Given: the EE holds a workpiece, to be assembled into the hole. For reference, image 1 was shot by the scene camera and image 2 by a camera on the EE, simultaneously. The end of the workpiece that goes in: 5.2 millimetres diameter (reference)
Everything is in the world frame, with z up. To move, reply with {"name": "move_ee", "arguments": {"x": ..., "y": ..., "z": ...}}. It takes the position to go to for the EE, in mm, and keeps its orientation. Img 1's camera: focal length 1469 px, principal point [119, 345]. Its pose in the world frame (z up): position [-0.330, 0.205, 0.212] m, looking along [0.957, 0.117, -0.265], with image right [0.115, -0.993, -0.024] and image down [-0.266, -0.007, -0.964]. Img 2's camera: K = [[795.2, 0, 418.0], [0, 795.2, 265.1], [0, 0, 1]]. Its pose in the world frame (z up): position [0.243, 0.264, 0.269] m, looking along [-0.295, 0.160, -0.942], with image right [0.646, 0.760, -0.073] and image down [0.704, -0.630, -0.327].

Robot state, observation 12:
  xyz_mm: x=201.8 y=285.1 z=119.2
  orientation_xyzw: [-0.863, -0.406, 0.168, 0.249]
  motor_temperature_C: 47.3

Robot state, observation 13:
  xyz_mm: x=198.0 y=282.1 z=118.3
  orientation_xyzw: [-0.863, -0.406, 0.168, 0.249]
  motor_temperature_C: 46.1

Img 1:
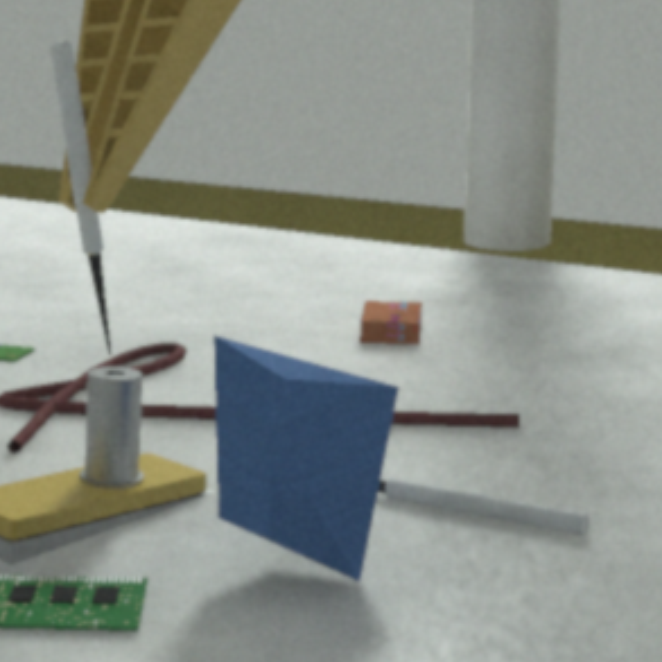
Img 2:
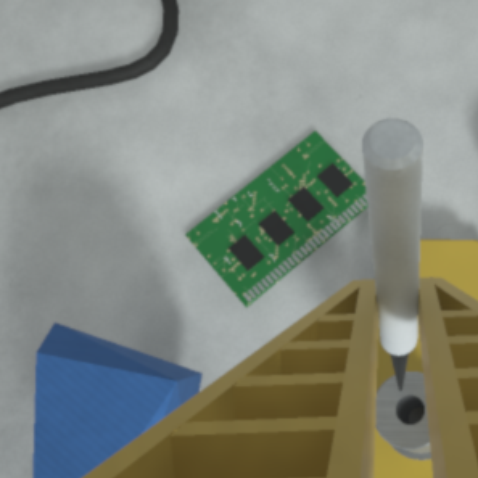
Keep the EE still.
{"name": "move_ee", "arguments": {"x": 198.0, "y": 282.1, "z": 118.3}}
